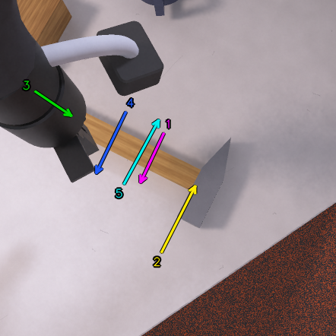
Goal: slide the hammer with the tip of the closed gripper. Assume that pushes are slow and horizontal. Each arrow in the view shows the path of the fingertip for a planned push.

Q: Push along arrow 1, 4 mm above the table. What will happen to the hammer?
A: It slides, and turns counterclockwise by about 40° (seen from above).

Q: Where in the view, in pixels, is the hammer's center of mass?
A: (197, 184)

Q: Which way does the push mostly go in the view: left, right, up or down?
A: down
